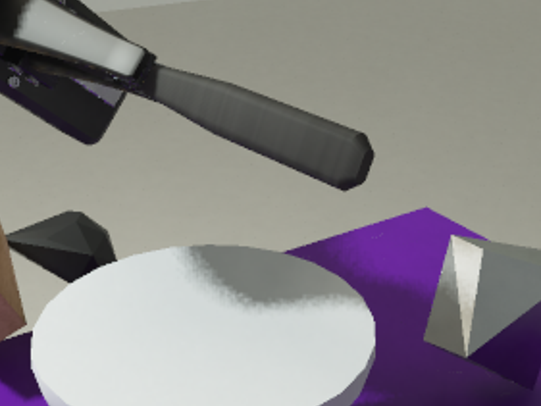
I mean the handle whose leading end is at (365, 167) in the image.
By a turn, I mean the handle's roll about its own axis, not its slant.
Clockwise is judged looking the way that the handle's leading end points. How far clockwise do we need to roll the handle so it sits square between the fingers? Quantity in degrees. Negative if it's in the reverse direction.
-17.4
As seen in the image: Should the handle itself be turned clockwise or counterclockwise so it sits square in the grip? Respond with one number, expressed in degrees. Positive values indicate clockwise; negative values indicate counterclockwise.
17.4
